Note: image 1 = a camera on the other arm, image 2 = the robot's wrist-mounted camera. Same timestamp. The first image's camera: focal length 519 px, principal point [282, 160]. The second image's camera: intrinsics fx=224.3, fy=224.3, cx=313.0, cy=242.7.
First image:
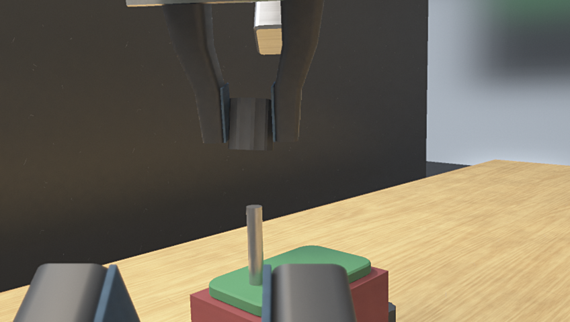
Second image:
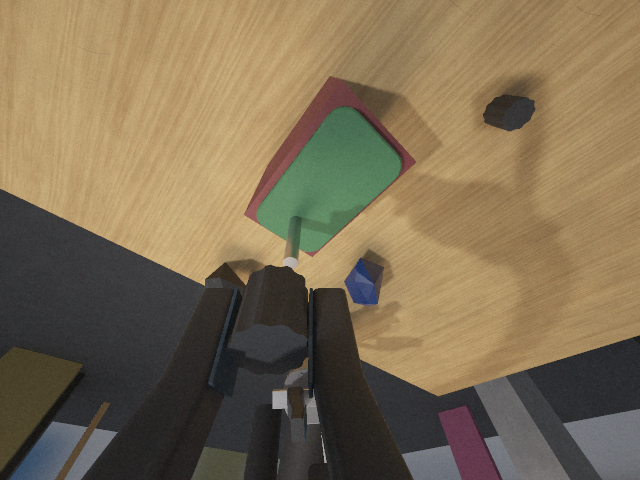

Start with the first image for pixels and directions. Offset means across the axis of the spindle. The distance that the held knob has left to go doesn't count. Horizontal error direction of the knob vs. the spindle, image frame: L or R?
L

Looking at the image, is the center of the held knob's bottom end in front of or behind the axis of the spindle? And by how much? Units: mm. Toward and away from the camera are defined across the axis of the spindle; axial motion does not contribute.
behind, 10.0 mm

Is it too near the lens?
No

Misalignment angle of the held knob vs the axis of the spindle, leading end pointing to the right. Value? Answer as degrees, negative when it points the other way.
-4

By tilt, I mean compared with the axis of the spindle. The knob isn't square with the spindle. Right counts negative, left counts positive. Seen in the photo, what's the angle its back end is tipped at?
-4°

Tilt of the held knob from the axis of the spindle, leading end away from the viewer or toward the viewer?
toward

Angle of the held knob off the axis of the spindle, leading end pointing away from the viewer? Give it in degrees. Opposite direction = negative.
-7

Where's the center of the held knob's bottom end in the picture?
[250, 149]

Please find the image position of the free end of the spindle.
[254, 206]

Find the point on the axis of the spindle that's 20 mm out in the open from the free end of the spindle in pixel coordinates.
[252, 160]

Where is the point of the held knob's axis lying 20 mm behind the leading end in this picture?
[252, 104]

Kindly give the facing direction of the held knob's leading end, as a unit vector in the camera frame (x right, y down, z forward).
[-0.04, 1.00, 0.02]

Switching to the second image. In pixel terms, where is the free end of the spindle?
[290, 262]

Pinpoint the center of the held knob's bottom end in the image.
[276, 289]

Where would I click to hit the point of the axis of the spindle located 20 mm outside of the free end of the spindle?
[286, 299]

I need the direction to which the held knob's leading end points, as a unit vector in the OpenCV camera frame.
[-0.06, -0.51, 0.86]

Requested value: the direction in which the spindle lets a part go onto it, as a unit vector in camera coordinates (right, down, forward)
[0.00, -0.61, 0.79]

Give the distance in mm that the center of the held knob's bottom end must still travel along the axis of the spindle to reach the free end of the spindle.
23.5 mm

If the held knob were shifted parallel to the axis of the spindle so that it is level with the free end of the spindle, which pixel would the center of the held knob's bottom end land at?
[284, 245]

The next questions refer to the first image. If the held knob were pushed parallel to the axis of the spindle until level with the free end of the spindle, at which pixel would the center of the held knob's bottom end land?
[252, 201]

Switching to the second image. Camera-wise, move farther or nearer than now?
Farther

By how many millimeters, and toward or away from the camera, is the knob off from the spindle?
9.3 mm toward the camera.

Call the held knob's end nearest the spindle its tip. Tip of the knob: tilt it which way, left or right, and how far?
2° to the right

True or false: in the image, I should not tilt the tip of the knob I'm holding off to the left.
True
